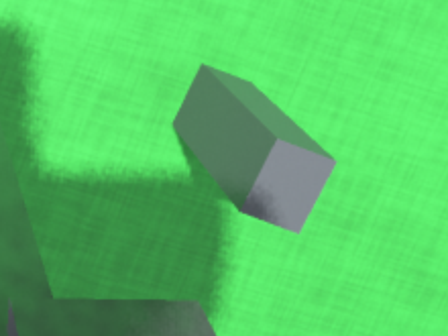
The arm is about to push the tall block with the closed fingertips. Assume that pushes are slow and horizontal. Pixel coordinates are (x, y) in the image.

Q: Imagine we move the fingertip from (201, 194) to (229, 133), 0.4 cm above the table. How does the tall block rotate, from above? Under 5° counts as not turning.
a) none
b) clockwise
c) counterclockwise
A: c
